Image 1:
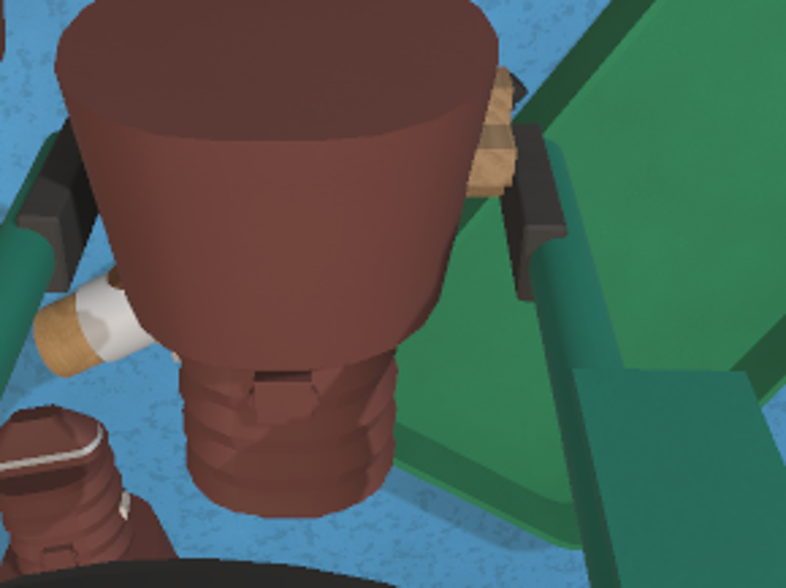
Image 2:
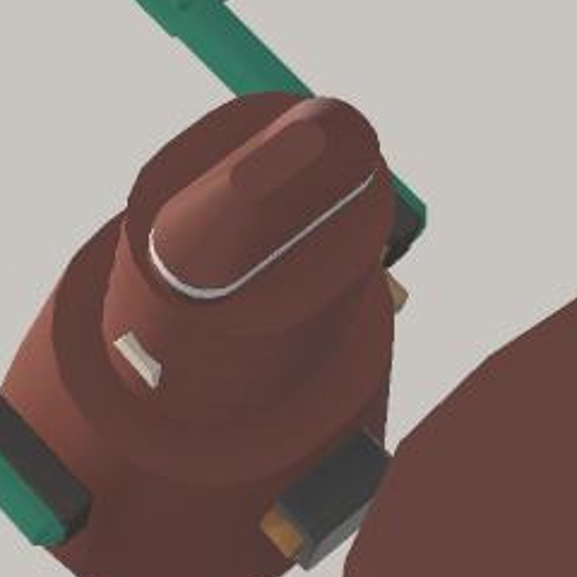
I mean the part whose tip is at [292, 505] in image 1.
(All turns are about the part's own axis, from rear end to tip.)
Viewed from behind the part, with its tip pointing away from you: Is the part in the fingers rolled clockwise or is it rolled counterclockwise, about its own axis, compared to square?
Counterclockwise
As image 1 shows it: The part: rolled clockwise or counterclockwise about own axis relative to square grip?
Counterclockwise
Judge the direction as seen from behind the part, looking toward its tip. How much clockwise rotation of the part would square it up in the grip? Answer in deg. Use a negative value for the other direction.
1.8
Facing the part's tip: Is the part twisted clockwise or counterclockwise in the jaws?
Clockwise
